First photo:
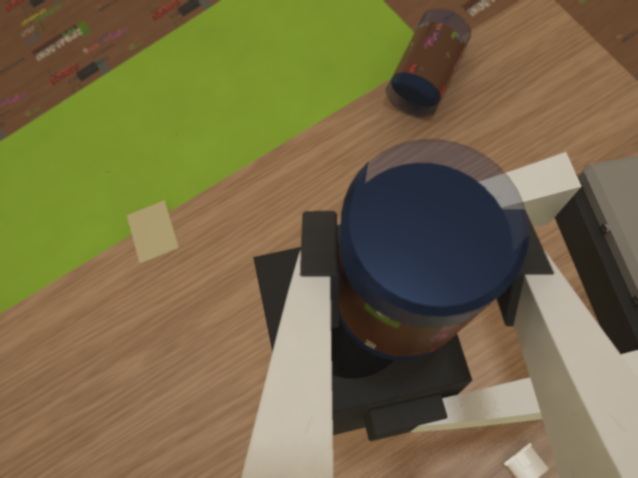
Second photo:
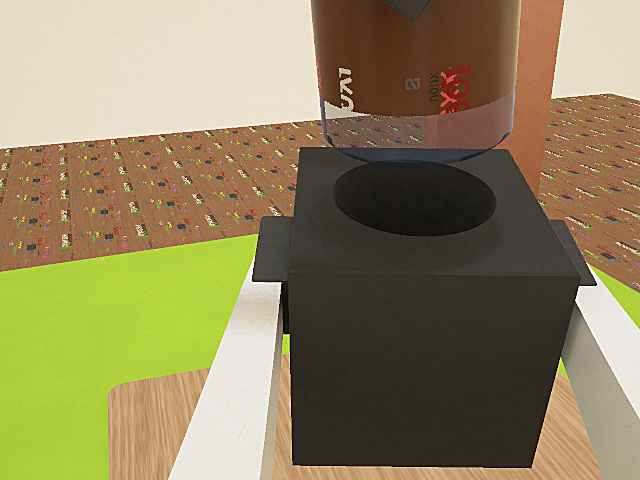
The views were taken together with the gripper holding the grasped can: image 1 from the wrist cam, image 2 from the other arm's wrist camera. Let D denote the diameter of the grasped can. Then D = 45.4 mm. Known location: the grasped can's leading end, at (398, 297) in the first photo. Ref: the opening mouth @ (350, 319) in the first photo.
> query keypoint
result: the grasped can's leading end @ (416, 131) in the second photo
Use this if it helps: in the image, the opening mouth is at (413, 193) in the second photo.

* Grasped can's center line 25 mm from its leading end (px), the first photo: (407, 280)
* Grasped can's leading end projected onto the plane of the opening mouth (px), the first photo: (392, 317)
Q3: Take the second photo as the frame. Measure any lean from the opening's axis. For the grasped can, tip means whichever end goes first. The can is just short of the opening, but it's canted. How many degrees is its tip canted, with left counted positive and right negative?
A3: -6°
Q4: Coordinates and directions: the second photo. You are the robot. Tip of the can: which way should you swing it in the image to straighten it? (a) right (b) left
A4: b
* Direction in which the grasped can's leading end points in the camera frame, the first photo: [0.00, 0.32, 0.95]
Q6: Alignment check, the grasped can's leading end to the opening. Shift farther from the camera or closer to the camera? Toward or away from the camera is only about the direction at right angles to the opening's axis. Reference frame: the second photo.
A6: Farther
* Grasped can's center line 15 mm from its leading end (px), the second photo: (415, 70)
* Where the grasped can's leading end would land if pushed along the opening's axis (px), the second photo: (407, 222)
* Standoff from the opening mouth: 25.7 mm
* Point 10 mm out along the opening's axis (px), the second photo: (416, 161)
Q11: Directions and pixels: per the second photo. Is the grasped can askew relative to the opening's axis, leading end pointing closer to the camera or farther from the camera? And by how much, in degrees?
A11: 0 degrees
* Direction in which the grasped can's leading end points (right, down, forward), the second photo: [0.08, 0.86, 0.50]
